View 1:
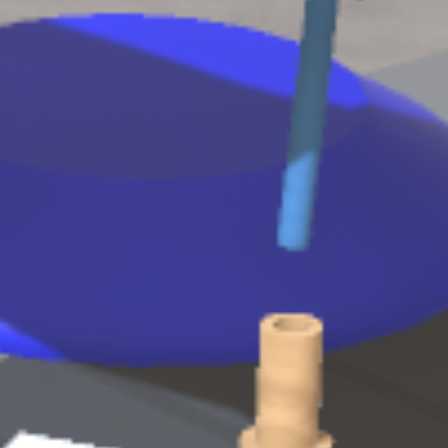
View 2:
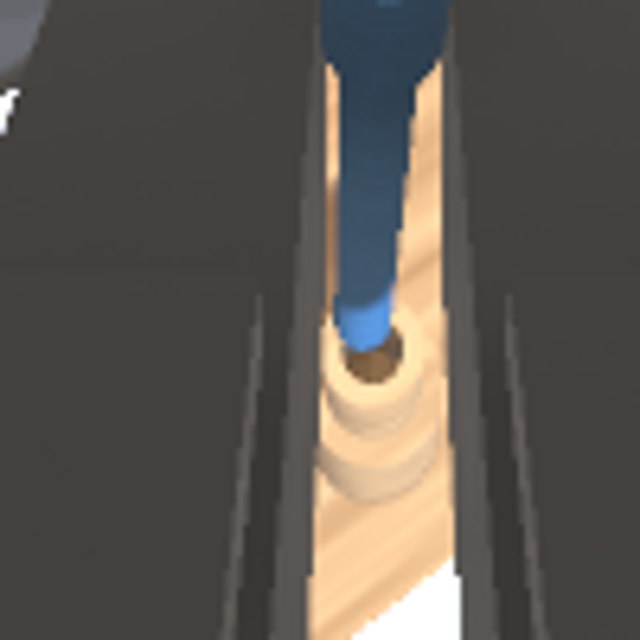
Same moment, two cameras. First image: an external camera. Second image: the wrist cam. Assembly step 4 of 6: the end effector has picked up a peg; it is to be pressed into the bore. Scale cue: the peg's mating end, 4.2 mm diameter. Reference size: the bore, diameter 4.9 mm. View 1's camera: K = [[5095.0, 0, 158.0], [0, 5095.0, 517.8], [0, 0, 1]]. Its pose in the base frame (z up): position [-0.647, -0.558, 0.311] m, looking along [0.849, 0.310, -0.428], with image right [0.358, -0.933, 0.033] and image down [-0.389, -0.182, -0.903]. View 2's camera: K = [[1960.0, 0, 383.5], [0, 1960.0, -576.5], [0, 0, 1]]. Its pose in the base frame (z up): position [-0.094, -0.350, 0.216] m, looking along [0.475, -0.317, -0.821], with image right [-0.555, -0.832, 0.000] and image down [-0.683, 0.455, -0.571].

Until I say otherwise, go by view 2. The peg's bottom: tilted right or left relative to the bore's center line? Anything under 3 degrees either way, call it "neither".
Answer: neither
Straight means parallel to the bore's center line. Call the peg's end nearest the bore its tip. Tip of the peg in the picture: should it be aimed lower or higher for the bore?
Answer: higher
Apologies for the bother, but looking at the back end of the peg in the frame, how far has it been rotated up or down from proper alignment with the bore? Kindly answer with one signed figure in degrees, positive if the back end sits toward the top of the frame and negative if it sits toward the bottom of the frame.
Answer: +4°
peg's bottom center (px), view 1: (292, 246)
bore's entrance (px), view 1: (292, 324)
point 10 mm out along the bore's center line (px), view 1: (295, 253)
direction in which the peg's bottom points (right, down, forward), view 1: [-0.10, 0.90, 0.41]
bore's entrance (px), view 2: (372, 349)
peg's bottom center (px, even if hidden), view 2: (362, 321)
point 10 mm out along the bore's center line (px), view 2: (371, 324)
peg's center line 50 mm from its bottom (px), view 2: (379, 72)
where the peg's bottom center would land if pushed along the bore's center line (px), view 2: (363, 348)
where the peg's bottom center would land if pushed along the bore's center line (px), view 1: (289, 323)
